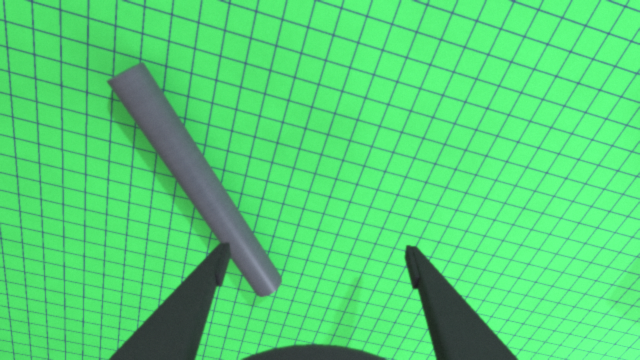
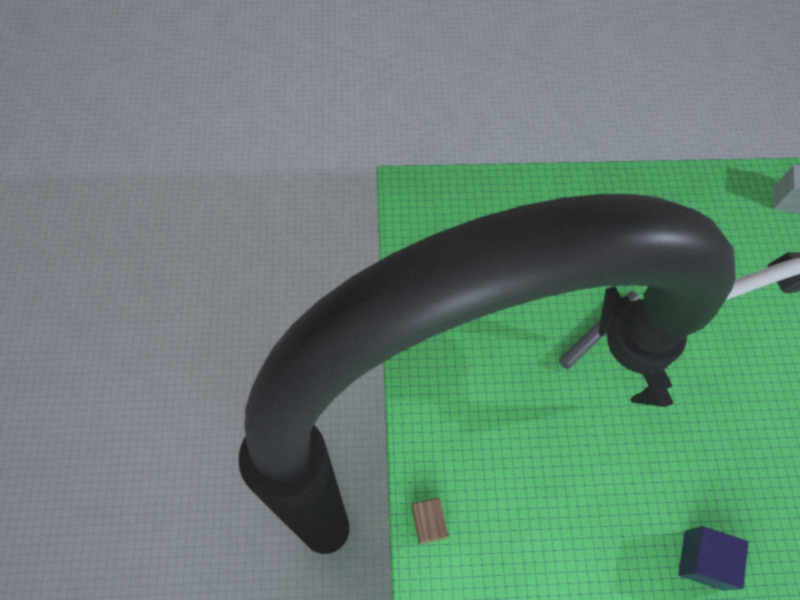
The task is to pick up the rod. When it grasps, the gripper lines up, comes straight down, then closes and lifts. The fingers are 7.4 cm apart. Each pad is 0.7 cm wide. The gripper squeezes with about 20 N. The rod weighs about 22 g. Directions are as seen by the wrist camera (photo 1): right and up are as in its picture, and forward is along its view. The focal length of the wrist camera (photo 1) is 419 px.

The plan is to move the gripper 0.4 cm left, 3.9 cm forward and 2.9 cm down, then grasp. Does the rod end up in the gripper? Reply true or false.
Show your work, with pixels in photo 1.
Open fingertips: [239, 292] and [382, 294]
Their height above the table: 1.3 cm
Way in: clear.
The fingers overlap it by 0.3 cm from their tips.
They meet a corner or a slope.
That's too steep for friction to hold.
Answer: false

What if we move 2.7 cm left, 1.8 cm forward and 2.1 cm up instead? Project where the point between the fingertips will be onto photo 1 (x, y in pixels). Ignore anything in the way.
[259, 198]

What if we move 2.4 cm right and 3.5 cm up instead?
[374, 166]

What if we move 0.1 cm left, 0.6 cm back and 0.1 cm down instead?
[314, 254]
